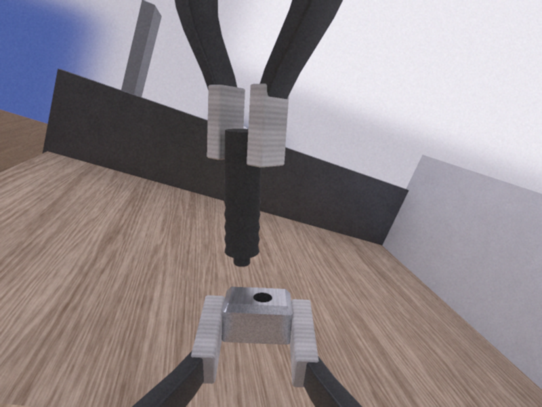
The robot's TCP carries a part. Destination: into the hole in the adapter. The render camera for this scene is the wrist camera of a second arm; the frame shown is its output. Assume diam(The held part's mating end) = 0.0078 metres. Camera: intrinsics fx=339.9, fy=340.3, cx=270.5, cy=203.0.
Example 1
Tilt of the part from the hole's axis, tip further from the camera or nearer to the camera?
further
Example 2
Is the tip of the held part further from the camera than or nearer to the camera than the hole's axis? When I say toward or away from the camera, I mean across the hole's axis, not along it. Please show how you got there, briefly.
Tip at (241, 263), hole at (262, 297)
Gap along the axis ≈ 6.0 mm
Pushed straight in, it lands at (241, 275)
Its miss has a component of 21.5 px further from the camera
Scale that way ≈ 1.1 px/mm
Offset = 21.5 / 1.1 = 19.5 mm
=> further
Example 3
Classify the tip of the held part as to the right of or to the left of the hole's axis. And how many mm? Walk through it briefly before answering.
Tip at (241, 263), hole at (262, 297)
Gap along the axis ≈ 6.0 mm
Pushed straight in, it lands at (241, 275)
Its miss has a component of 22.2 px to the left
Scale that way ≈ 2.27 px/mm
Offset = 22.2 / 2.27 = 9.8 mm
=> 9.8 mm left
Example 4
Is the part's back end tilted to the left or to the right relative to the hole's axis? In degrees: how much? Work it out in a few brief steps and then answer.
Tip at (241, 263)
50 mm back along its center line: (242, 155)
If it were straight, that would be at (245, 155)
The difference has a component of 2.8 px to the left
At about 2.37 px/mm, that's 2.8 / 2.37 = 1.2 mm
Its back end leans asin(1.2 / 50) = 1° that way, so its tip points to the right
=> 1° left
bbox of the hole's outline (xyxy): [253, 292, 272, 302]
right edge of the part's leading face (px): (250, 263)
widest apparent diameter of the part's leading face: 17 px
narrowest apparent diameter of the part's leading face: 8 px
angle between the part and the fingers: 4°
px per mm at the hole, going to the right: 2.4
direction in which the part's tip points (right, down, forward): [-0.03, 0.95, 0.31]
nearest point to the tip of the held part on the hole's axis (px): (263, 284)
